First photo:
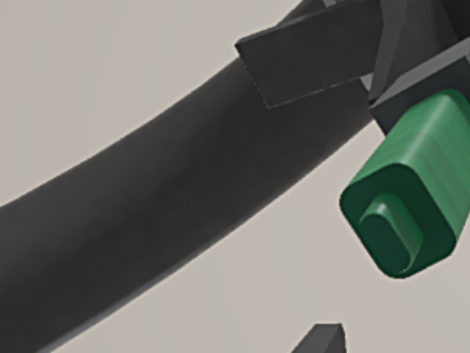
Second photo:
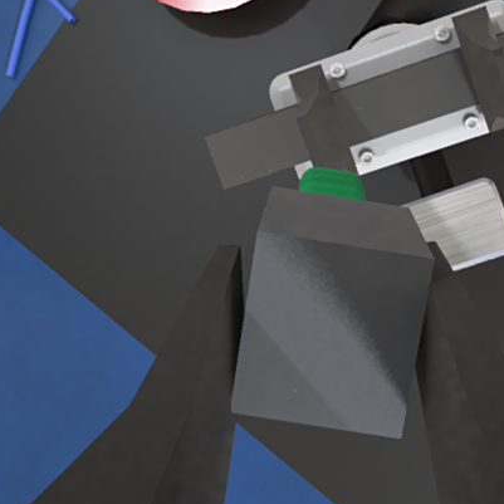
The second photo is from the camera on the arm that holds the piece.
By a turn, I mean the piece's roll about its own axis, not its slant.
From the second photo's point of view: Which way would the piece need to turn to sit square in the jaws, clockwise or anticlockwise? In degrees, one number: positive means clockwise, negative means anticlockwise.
-10.1

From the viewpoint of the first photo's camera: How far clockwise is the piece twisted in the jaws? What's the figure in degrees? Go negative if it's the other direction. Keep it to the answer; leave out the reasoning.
-10.1

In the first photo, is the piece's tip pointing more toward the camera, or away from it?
Toward

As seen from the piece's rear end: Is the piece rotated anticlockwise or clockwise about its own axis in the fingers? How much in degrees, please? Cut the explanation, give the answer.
Clockwise, 10.1°

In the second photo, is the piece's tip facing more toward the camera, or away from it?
Away
